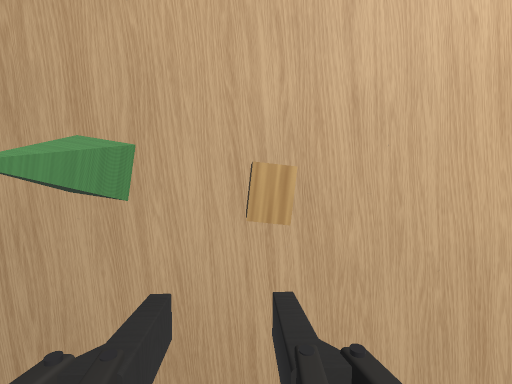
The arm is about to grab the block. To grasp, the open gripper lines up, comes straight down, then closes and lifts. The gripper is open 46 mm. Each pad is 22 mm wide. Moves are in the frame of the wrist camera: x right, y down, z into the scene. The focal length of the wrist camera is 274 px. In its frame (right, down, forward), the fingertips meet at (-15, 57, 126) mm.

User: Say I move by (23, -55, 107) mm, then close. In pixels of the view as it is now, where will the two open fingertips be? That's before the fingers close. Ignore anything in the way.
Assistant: (238, 194) and (292, 194)

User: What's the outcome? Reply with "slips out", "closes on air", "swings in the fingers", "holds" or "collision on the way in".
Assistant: holds
